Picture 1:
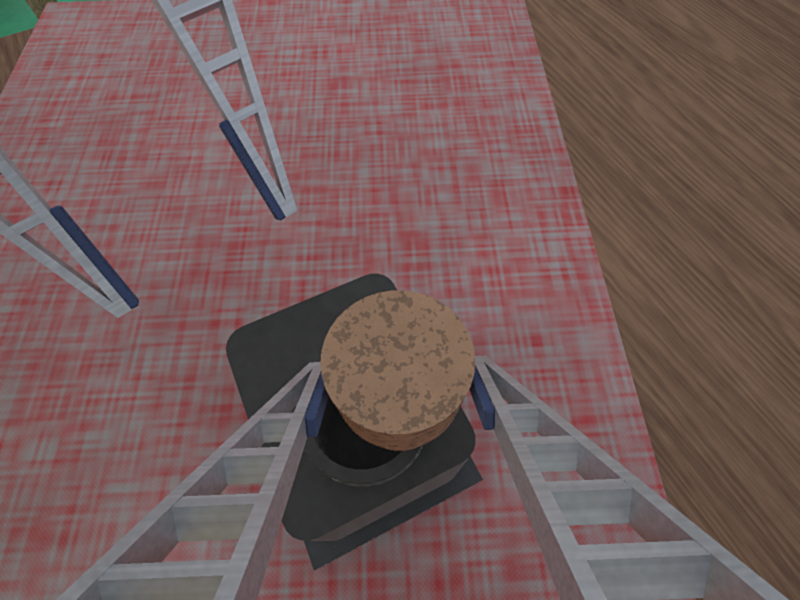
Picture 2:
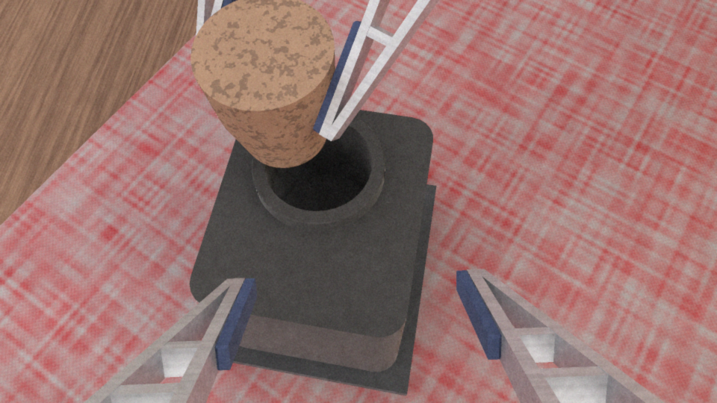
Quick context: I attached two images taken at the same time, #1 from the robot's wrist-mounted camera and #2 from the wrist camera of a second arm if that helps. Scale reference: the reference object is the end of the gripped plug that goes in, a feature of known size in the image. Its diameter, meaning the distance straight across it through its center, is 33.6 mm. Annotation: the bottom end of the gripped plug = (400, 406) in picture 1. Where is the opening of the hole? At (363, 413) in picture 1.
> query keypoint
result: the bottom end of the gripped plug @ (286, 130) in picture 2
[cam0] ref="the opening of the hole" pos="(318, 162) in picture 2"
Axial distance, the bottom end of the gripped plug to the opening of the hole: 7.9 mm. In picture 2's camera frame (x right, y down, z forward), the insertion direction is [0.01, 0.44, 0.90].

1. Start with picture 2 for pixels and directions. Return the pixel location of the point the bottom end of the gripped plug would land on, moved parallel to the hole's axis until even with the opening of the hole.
(289, 143)
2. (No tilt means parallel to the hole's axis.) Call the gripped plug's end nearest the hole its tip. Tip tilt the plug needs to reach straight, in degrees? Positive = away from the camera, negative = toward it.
-2°
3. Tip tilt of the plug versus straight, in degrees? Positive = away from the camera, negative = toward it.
+2°
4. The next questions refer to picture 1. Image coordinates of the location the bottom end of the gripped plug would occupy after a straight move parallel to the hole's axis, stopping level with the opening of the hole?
(400, 413)
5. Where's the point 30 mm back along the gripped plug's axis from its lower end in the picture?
(398, 369)
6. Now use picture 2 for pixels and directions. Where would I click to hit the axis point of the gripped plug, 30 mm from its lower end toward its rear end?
(268, 70)
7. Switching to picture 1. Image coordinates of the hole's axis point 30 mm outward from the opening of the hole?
(353, 385)
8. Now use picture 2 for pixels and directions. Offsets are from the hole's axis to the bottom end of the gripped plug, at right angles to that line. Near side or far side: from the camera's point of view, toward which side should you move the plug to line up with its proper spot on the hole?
Near side
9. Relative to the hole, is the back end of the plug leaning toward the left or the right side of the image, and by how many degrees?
Toward the left side, 2 degrees
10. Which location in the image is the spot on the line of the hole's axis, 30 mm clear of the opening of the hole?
(309, 106)
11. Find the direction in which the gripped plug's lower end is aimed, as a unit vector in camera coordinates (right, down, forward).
[0.04, 0.40, 0.91]
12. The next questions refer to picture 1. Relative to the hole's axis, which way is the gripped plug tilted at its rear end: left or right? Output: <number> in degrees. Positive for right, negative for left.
0
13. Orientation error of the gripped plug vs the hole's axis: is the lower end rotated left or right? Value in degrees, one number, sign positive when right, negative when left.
0
